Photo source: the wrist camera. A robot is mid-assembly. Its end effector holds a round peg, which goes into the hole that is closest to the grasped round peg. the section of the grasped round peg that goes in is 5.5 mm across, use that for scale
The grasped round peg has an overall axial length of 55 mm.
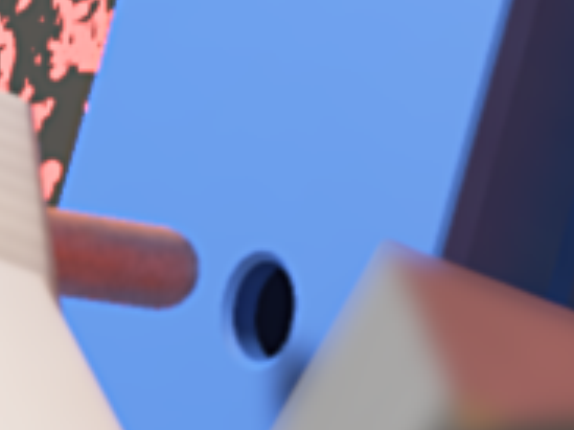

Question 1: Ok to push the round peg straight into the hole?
Not yet. Move the round peg 1.7 mm down in the image and 2.3 mm away from the camera. Then push it straight in.
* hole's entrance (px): (257, 309)
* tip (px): (190, 273)
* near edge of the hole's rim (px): (289, 315)
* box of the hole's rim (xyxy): [225, 259, 290, 361]
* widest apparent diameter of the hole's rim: 103 px
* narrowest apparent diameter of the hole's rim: 63 px
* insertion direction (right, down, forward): [0.82, 0.25, 0.52]
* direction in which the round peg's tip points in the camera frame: [0.80, 0.24, 0.54]
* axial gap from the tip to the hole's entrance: 8.1 mm
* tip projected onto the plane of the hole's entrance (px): (281, 288)
